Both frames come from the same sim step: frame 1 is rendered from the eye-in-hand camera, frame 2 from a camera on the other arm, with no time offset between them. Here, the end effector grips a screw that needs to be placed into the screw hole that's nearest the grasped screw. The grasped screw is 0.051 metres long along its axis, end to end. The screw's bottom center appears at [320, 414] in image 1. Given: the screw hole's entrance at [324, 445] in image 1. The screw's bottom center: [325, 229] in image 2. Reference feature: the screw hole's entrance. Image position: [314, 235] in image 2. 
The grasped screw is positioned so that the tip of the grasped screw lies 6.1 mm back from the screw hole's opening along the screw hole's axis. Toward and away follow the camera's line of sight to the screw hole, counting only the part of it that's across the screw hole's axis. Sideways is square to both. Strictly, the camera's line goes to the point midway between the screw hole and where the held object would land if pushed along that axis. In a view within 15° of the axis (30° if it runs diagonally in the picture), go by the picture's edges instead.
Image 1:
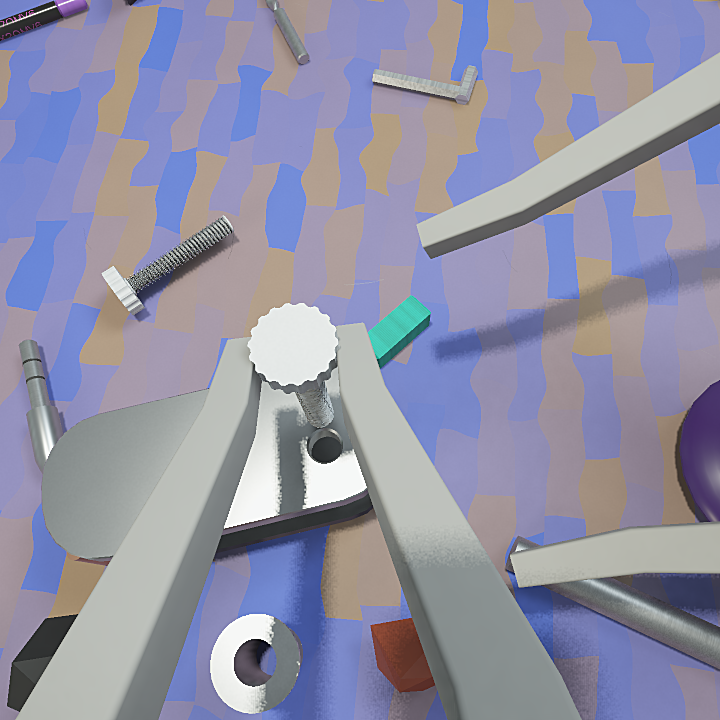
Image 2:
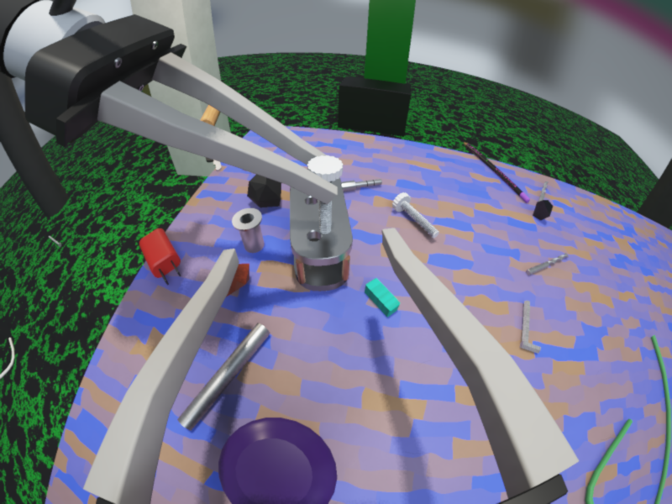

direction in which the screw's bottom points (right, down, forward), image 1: [0.06, 0.38, 0.92]
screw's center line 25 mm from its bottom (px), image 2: [325, 200]
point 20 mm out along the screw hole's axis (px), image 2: [313, 214]
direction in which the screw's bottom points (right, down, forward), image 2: [-0.02, 0.64, 0.76]
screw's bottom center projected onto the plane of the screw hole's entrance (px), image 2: [325, 236]
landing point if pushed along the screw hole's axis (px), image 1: [322, 420]
